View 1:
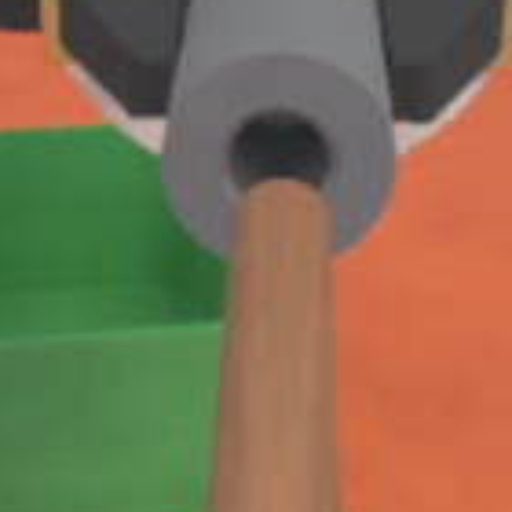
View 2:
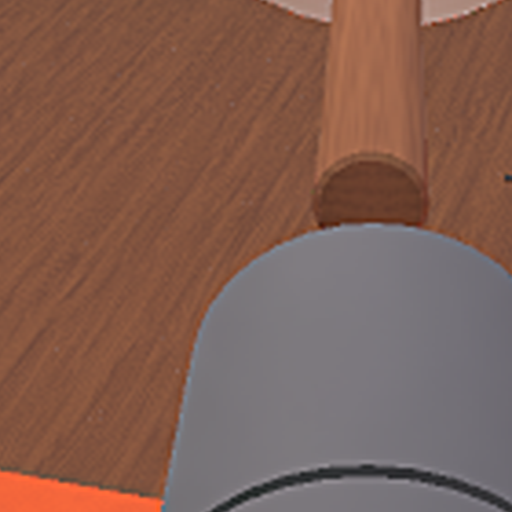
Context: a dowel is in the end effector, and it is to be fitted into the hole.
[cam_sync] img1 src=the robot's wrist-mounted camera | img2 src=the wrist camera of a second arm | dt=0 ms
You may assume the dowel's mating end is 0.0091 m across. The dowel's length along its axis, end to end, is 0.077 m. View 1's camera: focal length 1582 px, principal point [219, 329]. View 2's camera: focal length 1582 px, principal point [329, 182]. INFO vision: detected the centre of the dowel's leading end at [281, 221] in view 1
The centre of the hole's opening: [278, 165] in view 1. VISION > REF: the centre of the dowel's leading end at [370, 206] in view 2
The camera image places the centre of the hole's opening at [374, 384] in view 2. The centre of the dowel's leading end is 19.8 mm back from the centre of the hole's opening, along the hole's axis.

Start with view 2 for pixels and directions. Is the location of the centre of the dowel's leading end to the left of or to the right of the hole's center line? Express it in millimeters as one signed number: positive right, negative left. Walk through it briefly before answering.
Tip at [370, 206], hole at [374, 384]
Gap along the axis ≈ 19.8 mm
Pushed straight in, it lands at [367, 347]
Its miss has a component of 7.9 px left
Scale that way ≈ 14.91 px/mm
Offset = 7.9 / 14.91 = 0.5 mm
=> -0.5
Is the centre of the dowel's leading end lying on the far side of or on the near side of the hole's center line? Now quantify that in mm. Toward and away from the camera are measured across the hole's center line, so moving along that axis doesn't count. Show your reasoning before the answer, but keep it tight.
View 2: tip at [370, 206], hole at [374, 384]
View 1: tip at [281, 221], hole at [278, 165]
Let g be the gap along the axis, d the offset away from view 2's camera, and s the offset to the right in view 2
s ≈ -0.5 mm
In view 2 it looks 13.7 mm out along the axis: 0.57 g - 0.82 d = 13.7
In view 1 it looks 5.2 mm out along the axis: 0.4 g + 0.92 d + 0.02 s = 5.2
Solving: g = 19.8 mm, d = -2.9 mm
=> 2.9 mm to the near side
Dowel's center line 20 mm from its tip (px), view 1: [278, 325]
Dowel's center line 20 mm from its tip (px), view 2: [373, 99]
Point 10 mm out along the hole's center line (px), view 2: [375, 306]
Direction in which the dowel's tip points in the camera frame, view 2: [-0.04, 0.47, -0.88]
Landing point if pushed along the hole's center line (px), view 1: [283, 139]
